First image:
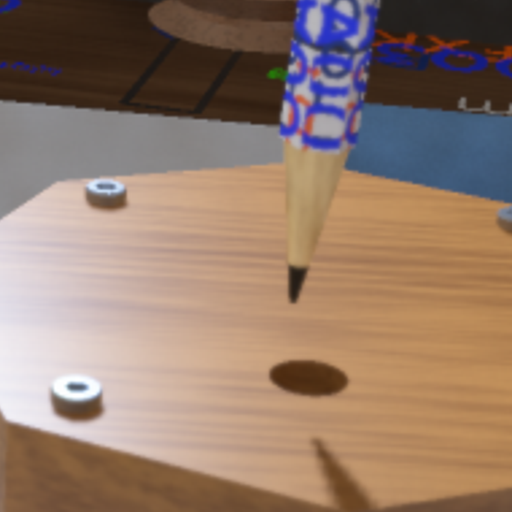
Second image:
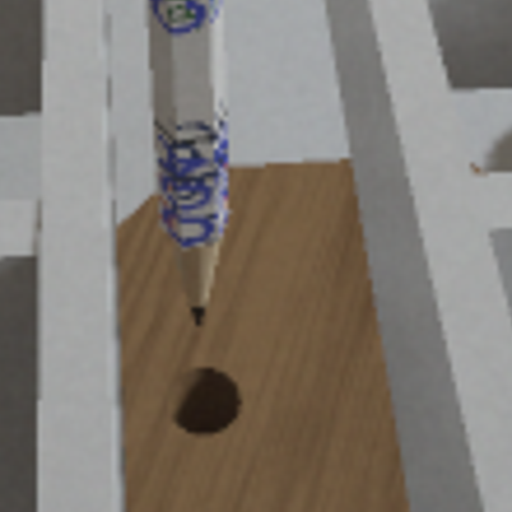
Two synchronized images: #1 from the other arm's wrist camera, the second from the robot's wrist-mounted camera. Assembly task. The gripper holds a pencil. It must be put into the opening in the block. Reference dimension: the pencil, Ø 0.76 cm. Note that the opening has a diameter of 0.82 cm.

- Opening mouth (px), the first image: [308, 377]
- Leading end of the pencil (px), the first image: [292, 302]
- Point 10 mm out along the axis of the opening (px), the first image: [317, 288]
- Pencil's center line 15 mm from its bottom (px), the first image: [314, 160]
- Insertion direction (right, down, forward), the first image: [-0.06, 0.92, 0.39]
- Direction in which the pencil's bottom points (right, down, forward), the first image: [-0.12, 0.93, 0.36]
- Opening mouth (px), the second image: [203, 400]
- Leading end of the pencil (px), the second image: [198, 323]
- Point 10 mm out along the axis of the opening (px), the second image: [200, 336]
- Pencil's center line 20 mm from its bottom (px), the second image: [193, 199]
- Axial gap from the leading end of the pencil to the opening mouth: 0.88 cm
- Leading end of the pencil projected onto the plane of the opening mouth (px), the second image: [201, 379]
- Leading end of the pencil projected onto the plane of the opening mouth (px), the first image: [285, 380]
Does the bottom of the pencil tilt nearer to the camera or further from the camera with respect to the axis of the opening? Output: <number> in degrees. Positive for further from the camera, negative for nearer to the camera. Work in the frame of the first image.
-2.2
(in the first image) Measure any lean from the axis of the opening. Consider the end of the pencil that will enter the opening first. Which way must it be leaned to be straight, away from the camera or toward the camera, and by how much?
Away from the camera, 2.2°
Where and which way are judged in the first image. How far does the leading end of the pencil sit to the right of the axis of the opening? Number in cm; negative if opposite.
-0.23
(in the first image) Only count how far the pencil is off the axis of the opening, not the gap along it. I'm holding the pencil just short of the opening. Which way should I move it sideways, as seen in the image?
Right.
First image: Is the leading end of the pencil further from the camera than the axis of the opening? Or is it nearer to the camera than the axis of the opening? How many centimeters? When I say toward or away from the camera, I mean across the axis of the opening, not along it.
Nearer, 0.12 cm
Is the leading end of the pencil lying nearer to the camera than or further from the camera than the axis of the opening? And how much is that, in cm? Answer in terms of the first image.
Nearer, 0.12 cm
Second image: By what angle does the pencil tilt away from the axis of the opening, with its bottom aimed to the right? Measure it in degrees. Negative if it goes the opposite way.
-0.6
